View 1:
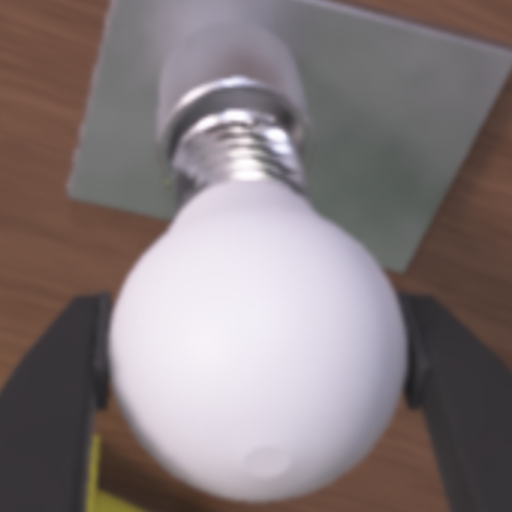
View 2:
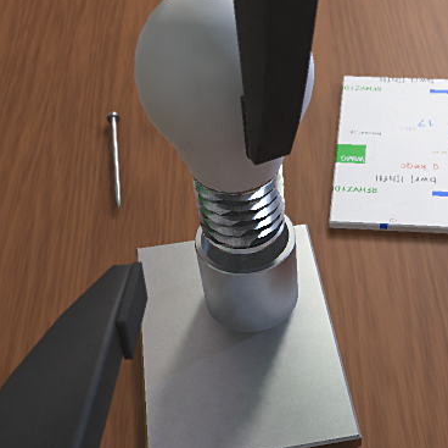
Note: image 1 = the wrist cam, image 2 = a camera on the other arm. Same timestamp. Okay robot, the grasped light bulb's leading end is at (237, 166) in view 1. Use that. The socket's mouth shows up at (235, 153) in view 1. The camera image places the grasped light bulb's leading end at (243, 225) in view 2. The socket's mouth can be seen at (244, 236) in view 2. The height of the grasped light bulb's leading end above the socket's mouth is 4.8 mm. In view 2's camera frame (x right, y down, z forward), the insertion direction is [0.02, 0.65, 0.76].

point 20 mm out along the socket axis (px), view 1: (241, 208)
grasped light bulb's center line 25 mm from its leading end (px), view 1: (244, 239)
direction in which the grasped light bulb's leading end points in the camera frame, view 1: [0.00, -0.63, 0.77]
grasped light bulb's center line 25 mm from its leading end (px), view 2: (236, 162)
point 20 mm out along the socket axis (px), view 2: (239, 188)
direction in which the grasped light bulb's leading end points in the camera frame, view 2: [0.02, 0.65, 0.76]
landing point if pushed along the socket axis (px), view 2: (244, 236)
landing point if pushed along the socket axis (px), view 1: (236, 153)
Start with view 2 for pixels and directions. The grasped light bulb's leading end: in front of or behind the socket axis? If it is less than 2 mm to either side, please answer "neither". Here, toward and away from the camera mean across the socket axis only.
neither
